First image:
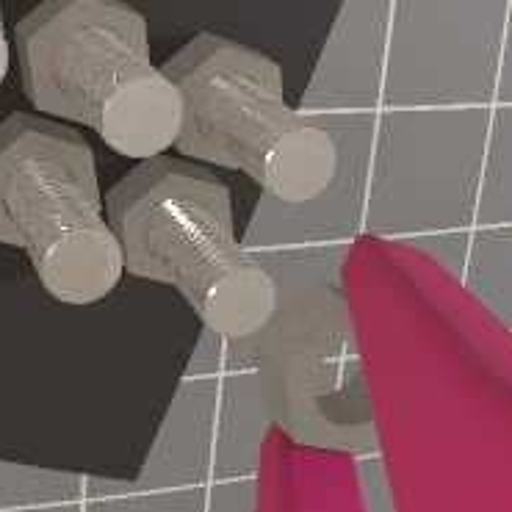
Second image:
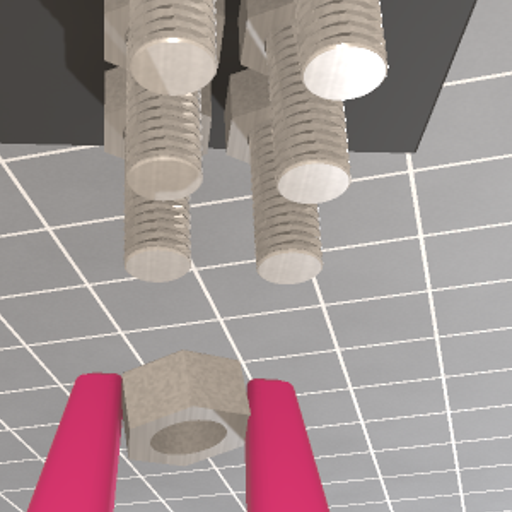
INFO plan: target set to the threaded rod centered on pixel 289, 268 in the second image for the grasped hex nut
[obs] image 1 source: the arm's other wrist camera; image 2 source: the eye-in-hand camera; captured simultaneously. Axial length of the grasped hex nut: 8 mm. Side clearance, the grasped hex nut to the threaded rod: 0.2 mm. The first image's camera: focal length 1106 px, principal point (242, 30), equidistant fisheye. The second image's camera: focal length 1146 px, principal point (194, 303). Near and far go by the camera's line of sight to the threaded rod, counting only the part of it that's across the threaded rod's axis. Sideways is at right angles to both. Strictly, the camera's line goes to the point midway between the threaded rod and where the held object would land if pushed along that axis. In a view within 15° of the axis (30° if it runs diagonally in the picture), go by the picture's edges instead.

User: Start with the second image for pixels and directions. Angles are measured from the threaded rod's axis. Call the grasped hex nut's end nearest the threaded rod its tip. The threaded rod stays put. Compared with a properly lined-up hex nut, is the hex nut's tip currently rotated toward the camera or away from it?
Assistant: The tip is rotated 2.8° away from the camera.

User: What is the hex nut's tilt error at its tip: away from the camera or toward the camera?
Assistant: The tip is off by 2.8° away from the camera.

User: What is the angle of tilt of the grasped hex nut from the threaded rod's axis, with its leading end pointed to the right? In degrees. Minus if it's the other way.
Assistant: -8.0

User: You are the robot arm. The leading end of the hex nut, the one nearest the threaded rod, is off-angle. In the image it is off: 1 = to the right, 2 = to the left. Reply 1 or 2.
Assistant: 2
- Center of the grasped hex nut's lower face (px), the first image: (323, 353)
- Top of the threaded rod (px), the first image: (301, 167)
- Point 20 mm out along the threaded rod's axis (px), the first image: (382, 232)
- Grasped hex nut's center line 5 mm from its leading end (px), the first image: (343, 369)
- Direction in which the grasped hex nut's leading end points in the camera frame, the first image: [-0.37, -0.09, 0.92]
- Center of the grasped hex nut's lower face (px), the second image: (179, 381)
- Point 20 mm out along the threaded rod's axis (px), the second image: (298, 396)
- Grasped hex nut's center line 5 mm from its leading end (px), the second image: (184, 414)
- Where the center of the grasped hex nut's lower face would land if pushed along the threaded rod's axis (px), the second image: (177, 273)
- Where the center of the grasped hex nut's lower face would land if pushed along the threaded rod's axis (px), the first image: (262, 287)

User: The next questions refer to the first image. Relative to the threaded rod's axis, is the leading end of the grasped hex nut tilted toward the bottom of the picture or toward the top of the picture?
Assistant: Down

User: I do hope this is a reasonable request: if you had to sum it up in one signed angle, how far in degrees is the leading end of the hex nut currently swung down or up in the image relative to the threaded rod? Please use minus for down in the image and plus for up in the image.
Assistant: -5.4°
